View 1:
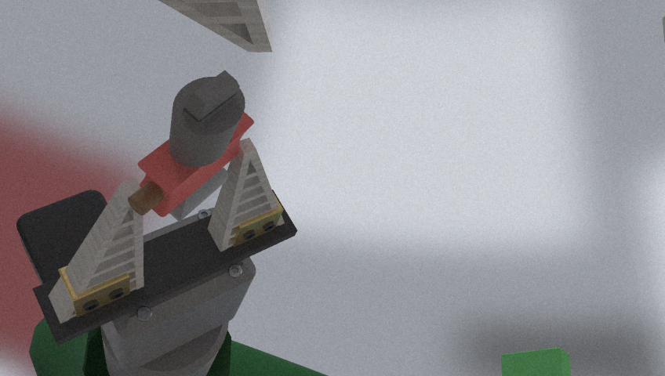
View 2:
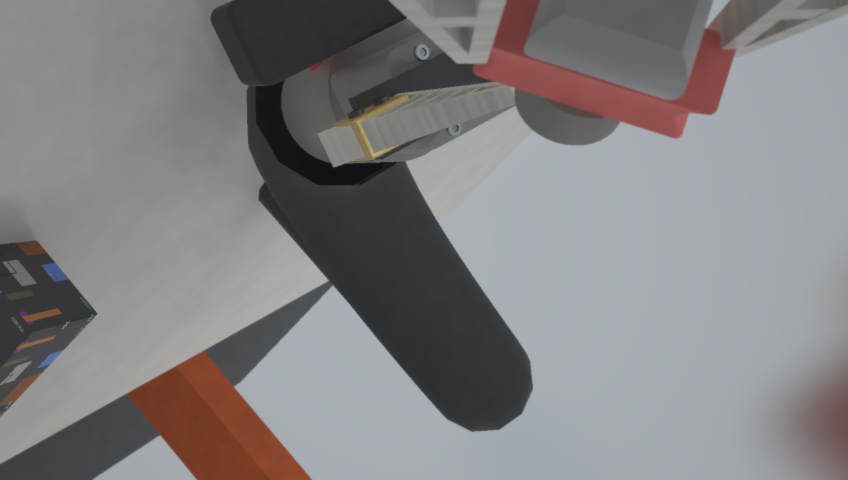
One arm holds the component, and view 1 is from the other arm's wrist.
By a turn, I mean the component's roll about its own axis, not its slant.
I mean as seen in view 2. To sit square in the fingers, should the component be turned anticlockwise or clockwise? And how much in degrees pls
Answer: Anticlockwise, 20.1 degrees
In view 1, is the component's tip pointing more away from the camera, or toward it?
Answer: Toward
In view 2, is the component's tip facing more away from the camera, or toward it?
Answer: Away
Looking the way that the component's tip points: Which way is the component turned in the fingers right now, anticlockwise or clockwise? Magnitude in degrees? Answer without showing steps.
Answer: Clockwise, 20.1 degrees
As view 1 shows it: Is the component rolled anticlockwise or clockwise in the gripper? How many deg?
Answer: Anticlockwise, 20.1 degrees
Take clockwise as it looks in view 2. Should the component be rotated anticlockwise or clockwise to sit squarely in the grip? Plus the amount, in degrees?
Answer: Anticlockwise, 20.1 degrees
